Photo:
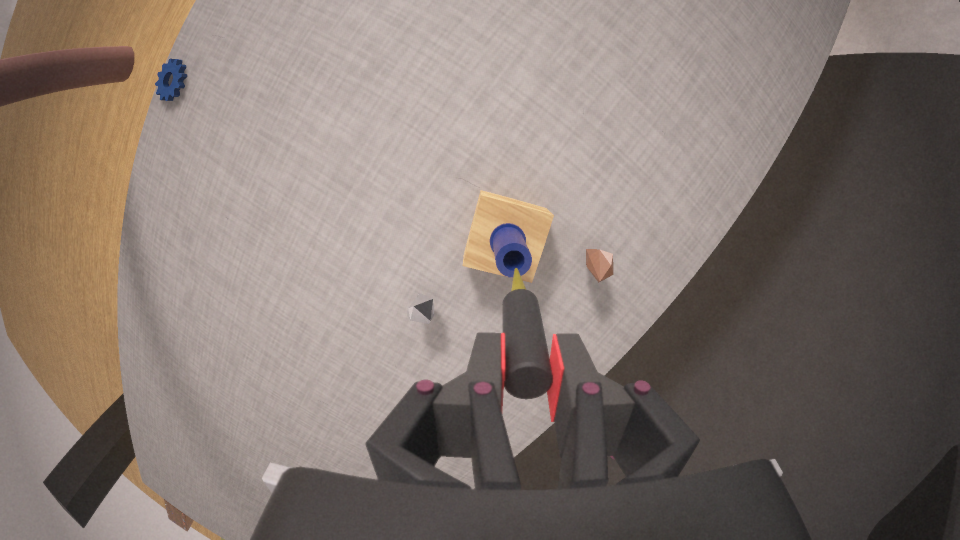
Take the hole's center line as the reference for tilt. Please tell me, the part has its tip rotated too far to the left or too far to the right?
Too far to the right.
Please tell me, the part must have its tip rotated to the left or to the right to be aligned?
To the left.
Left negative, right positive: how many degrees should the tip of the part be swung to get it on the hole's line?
-4°
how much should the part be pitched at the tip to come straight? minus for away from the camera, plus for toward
-2°
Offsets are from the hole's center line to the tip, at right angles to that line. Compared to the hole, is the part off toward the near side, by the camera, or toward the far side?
Toward the far side, 1.5 mm.
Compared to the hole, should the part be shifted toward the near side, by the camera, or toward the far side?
Toward the near side, 1.5 mm.
